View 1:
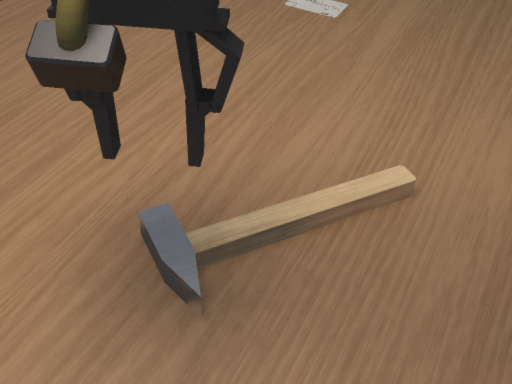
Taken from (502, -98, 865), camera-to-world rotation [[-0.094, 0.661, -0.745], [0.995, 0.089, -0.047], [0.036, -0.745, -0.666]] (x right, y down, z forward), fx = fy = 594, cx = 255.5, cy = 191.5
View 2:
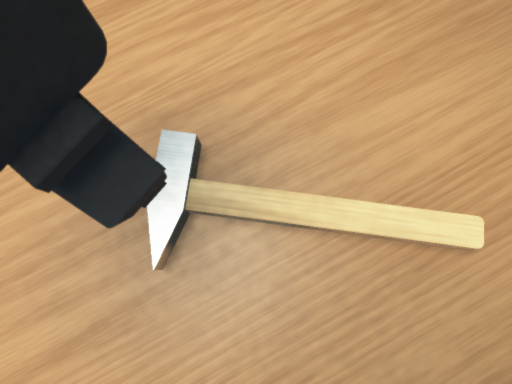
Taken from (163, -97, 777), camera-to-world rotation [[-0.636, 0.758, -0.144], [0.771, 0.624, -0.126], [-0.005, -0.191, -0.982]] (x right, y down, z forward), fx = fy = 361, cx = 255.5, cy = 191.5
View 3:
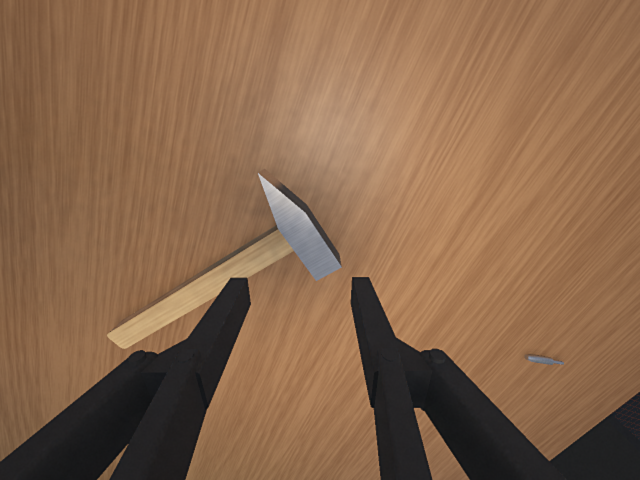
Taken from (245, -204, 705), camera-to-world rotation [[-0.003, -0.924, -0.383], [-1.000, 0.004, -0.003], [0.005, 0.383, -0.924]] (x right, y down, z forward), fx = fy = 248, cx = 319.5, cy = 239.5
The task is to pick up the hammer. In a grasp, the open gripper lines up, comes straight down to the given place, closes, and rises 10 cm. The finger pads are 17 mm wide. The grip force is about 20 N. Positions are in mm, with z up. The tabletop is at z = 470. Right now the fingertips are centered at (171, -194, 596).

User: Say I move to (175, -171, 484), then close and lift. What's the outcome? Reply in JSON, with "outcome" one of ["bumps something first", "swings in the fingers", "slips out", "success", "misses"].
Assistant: {"outcome": "bumps something first"}

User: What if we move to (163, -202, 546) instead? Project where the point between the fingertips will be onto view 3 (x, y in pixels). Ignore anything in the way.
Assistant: (317, 260)

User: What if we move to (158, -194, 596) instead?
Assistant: (301, 310)

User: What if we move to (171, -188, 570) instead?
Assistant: (293, 267)

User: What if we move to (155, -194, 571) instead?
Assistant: (303, 290)

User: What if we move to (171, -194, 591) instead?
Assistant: (300, 286)

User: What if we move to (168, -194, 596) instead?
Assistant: (300, 295)

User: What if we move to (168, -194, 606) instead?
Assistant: (298, 308)
